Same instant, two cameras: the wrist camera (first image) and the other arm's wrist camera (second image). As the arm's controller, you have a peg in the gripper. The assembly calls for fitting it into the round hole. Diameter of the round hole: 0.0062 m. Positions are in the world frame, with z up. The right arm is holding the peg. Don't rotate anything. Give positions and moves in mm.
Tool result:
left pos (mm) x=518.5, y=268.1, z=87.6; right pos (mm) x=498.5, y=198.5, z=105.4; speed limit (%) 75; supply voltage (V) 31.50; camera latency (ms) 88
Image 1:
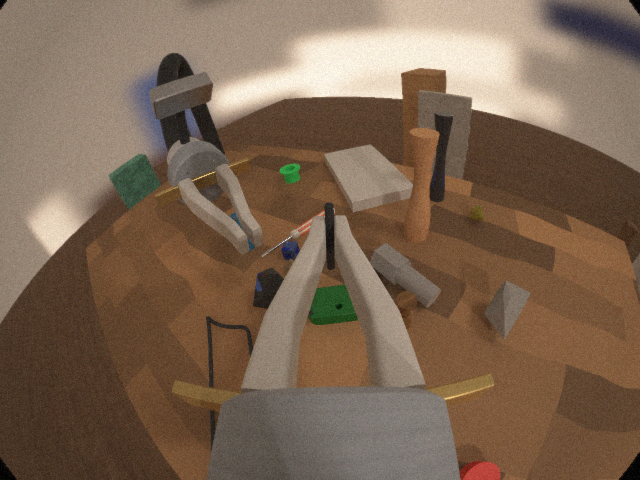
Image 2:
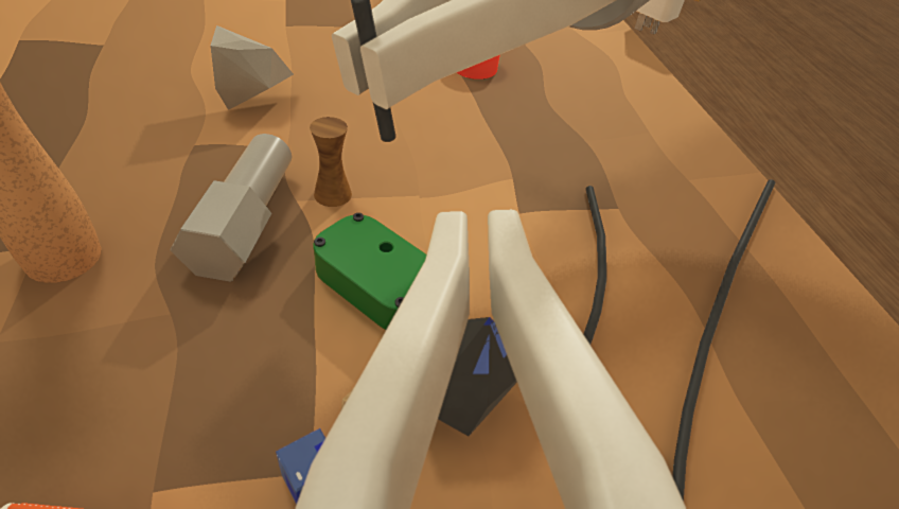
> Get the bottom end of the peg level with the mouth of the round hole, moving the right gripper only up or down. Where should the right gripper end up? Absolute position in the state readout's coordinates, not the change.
x=498.5, y=198.5, z=46.4
